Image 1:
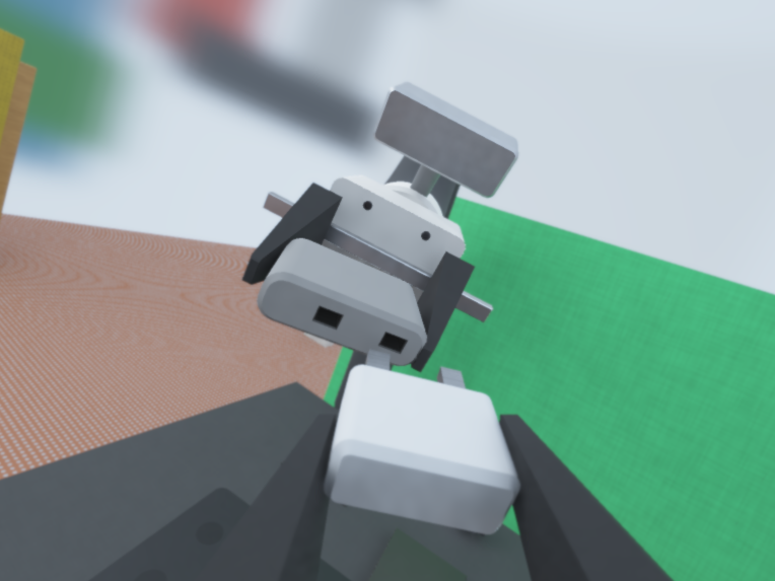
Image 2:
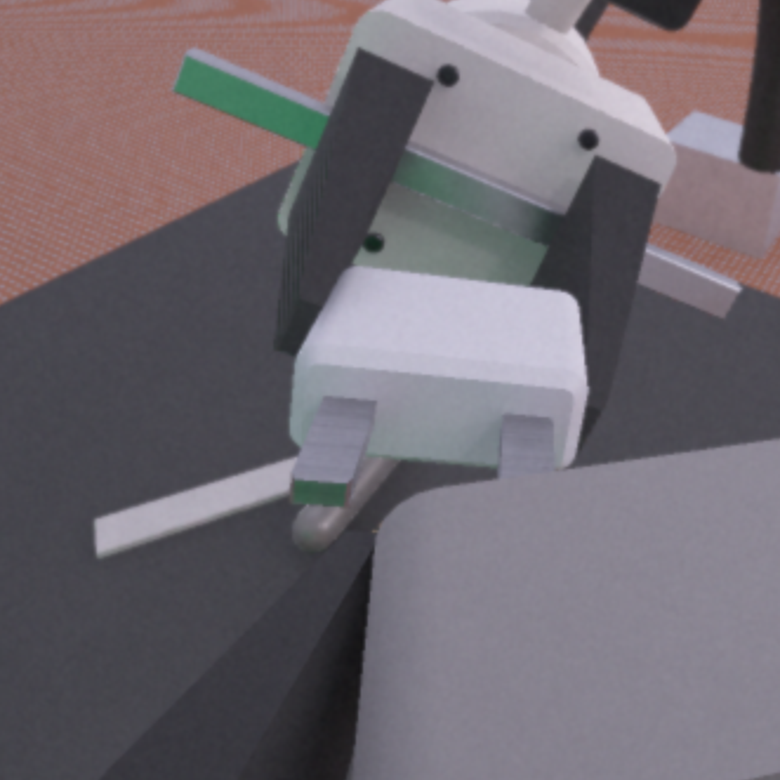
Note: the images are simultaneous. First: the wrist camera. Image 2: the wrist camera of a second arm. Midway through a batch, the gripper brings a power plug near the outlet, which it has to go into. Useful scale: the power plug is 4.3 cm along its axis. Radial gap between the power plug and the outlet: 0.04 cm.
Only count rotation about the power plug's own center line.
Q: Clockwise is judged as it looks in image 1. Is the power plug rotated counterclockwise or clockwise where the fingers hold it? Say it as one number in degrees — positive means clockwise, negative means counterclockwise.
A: 15.9
